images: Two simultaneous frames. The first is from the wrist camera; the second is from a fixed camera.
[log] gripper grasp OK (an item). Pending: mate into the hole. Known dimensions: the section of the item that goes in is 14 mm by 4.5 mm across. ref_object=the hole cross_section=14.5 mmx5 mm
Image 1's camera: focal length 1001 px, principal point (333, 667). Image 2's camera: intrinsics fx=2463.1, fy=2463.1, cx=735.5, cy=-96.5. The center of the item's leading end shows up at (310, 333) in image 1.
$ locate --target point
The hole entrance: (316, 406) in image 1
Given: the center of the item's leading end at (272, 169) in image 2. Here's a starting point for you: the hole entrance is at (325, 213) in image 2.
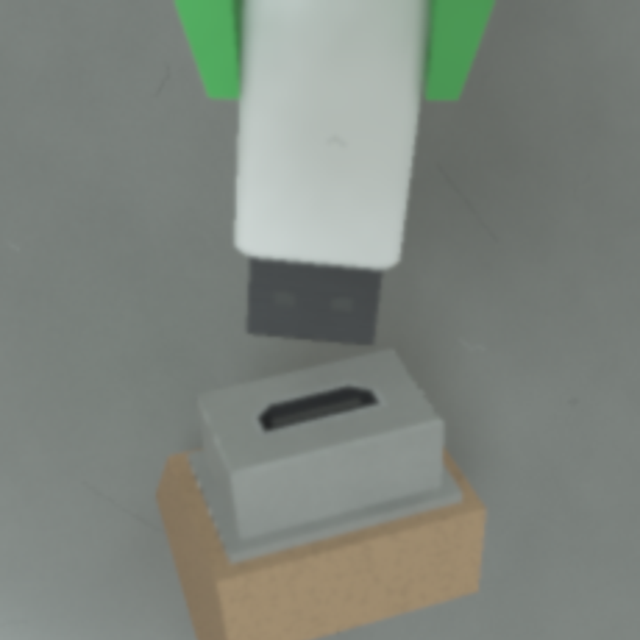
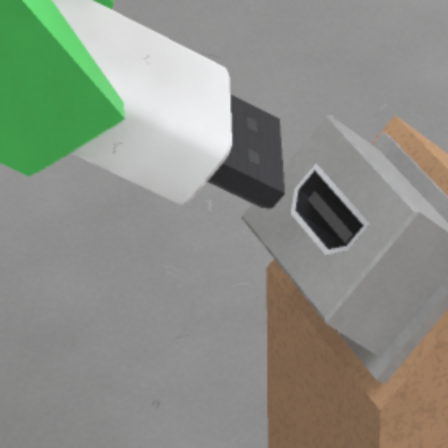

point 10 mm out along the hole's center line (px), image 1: (311, 331)
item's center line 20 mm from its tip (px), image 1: (326, 133)
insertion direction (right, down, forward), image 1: [0.04, 0.64, 0.77]
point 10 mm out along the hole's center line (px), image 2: (268, 175)
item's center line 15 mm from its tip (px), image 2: (162, 114)
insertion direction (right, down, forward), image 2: [0.56, 0.53, 0.64]
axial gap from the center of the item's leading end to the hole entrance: 10 mm
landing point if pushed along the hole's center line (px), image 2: (331, 209)
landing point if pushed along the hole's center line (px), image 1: (315, 411)
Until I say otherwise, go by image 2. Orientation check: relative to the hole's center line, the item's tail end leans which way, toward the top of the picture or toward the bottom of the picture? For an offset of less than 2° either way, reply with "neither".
down
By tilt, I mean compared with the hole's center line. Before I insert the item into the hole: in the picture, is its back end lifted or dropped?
Dropped
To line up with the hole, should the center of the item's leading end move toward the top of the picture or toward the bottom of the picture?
down
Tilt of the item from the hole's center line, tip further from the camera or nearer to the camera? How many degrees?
12.9° nearer
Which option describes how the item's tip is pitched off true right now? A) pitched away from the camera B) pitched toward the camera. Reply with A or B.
B
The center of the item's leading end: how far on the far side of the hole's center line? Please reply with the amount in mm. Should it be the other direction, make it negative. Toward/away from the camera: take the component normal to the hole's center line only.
-1
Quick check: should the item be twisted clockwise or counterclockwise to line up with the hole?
counterclockwise
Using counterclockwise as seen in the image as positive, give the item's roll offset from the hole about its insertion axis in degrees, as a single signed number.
-19.6
